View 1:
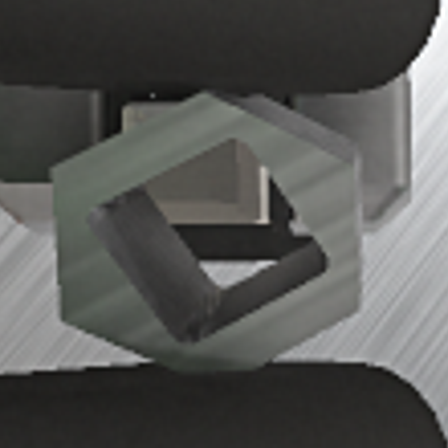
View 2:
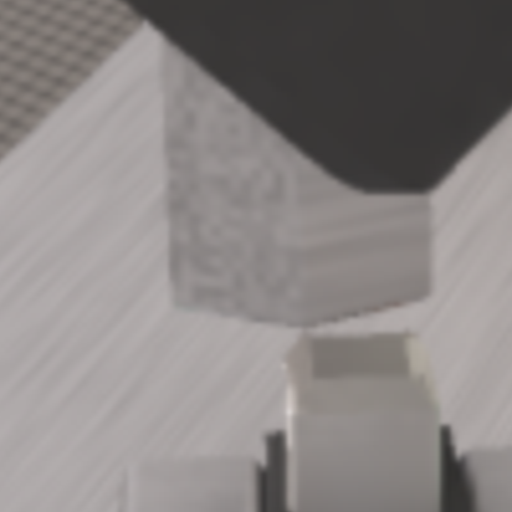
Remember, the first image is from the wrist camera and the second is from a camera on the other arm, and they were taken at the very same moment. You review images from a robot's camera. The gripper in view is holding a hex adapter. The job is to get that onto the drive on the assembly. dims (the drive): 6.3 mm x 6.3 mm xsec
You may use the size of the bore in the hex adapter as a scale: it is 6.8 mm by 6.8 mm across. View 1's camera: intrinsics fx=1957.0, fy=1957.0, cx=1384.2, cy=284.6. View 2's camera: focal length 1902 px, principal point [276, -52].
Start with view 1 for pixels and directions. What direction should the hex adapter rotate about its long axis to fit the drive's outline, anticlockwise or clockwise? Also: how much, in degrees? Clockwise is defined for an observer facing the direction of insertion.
clockwise, 31°
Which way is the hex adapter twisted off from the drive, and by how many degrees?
Counterclockwise, 31°
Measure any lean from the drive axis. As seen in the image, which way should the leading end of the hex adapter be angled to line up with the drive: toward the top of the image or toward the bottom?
bottom
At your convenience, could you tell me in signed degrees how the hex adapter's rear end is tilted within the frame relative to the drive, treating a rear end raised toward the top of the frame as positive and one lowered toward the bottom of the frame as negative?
-5°
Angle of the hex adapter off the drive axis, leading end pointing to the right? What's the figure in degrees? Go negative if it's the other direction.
0
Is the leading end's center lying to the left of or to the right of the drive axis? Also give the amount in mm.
right, 2.5 mm
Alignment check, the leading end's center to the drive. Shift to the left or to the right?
left
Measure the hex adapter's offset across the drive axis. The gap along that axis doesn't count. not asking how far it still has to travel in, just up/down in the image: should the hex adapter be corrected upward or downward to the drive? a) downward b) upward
b
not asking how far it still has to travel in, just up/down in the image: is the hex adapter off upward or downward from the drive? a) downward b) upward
a
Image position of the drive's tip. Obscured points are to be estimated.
[192, 163]
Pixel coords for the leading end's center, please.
[243, 204]
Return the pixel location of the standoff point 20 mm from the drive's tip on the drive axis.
[152, 150]
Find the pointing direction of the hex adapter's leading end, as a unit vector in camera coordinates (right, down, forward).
[-0.45, -0.11, 0.88]
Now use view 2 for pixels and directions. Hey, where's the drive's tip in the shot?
[359, 355]
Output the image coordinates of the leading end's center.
[299, 281]
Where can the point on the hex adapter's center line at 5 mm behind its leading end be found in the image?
[296, 170]
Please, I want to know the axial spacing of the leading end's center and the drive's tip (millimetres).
2.5 mm
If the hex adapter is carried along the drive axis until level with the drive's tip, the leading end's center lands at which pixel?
[300, 335]
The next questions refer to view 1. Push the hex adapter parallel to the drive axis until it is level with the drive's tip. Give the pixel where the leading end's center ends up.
[246, 204]
